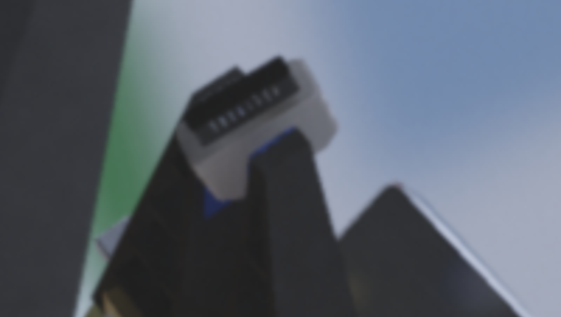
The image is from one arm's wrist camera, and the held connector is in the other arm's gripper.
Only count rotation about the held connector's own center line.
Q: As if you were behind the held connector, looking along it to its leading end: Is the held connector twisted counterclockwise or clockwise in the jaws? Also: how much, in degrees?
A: Counterclockwise, 14°
